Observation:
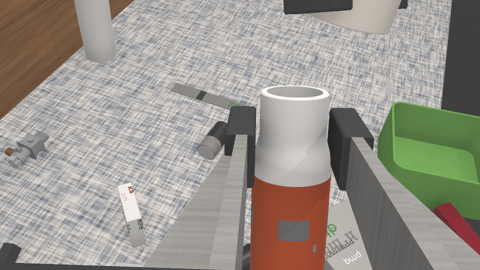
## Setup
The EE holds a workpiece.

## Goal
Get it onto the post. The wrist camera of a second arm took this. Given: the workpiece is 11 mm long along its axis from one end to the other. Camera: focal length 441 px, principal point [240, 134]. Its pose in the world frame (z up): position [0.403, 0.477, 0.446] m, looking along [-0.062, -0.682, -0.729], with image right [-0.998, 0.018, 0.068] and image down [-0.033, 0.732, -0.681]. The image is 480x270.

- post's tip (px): [294, 91]
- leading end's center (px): [344, 19]
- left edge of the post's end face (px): [262, 90]
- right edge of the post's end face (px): [328, 93]
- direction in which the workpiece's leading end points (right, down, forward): [-0.22, 0.87, 0.44]
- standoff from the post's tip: 24 mm
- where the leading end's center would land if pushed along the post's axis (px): [339, 92]

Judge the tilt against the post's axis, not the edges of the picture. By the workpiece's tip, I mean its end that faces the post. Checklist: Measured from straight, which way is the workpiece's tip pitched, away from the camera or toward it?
The tip is pitched 7.4° away from the camera.

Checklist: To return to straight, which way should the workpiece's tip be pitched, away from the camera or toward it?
The tip should be pitched 7.4° toward the camera.

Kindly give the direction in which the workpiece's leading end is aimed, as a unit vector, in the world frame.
[0.17, 0.33, -0.93]

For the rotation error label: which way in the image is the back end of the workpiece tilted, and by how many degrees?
Right, 13.9°

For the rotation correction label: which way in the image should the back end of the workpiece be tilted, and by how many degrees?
Left, 13.9°

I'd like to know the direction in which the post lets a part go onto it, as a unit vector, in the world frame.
[-0.04, 0.50, -0.87]
